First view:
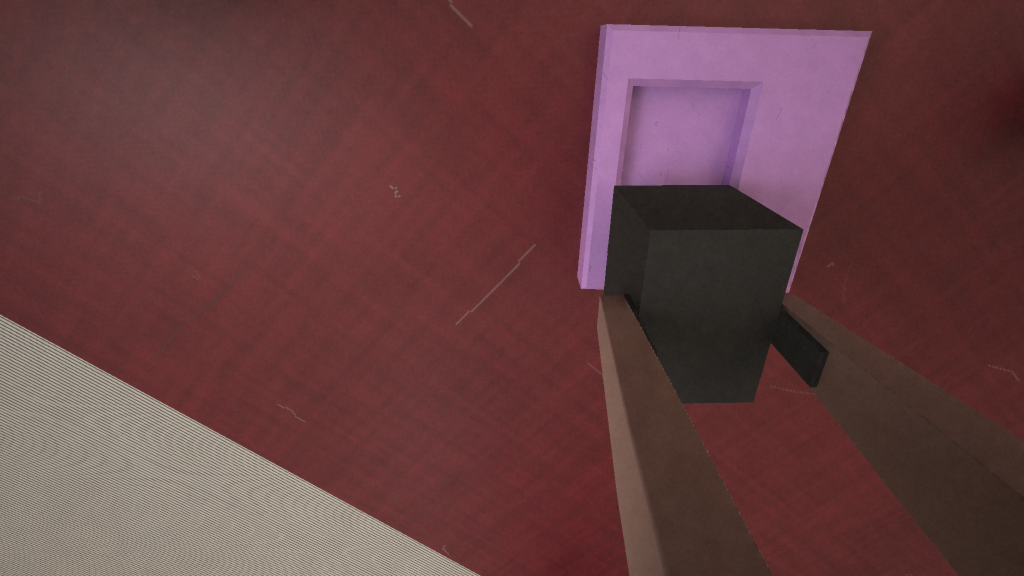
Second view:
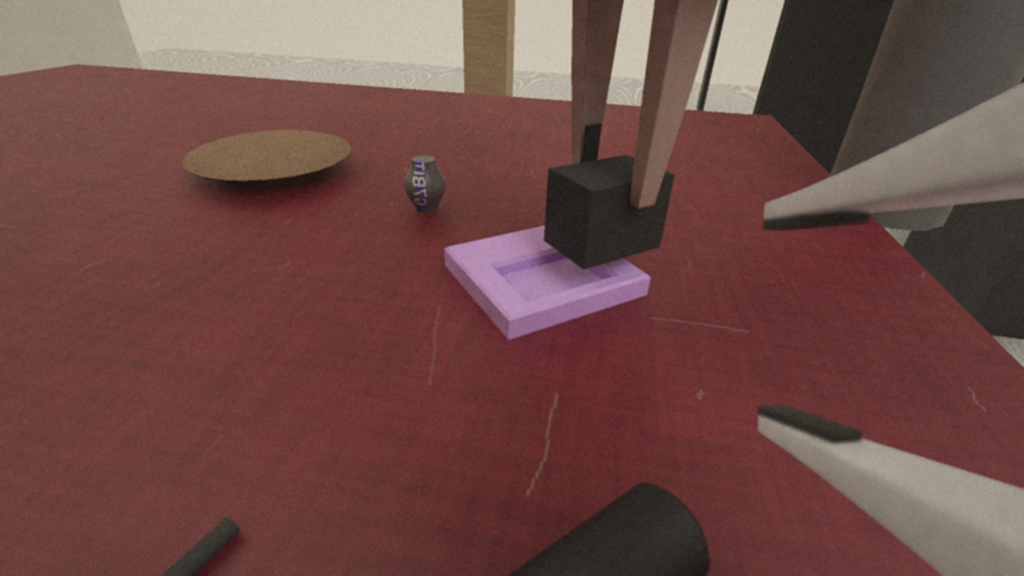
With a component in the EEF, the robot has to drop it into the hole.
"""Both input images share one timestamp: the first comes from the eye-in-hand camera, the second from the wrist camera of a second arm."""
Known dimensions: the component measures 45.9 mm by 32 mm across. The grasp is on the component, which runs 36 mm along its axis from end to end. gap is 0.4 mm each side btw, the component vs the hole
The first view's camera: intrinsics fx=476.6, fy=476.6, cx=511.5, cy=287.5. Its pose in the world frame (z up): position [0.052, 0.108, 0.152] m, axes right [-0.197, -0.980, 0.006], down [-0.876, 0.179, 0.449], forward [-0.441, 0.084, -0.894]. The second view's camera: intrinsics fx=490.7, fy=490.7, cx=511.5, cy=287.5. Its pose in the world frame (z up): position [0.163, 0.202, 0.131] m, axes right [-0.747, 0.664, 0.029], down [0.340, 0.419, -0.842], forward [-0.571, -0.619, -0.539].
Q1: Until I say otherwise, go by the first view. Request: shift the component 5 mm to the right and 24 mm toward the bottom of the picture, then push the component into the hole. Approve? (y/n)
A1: No. That move goes the wrong way. Move the component 5 mm to the right and 24 mm toward the top of the picture. Then slide it straight in.
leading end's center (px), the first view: [660, 261]
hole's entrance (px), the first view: [679, 173]
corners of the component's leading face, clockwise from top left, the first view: [614, 185], [729, 184], [700, 327], [600, 328]
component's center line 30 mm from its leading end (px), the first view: [697, 311]
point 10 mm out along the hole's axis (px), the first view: [690, 182]
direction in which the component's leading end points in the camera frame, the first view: [-0.02, -0.45, 0.89]
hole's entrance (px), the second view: [553, 269]
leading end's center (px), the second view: [601, 244]
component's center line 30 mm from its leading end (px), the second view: [609, 184]
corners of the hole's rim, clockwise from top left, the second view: [494, 264], [573, 245], [613, 273], [528, 298]
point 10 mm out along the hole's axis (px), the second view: [554, 250]
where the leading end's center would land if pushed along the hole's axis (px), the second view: [598, 262]
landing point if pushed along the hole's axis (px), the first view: [650, 248]
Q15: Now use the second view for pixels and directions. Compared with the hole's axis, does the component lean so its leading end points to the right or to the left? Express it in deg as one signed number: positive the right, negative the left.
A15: 0
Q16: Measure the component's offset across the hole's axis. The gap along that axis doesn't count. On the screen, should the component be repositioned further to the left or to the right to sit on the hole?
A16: It should be repositioned further to the left.
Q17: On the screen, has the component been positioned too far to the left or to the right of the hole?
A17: It has been positioned too far to the right.
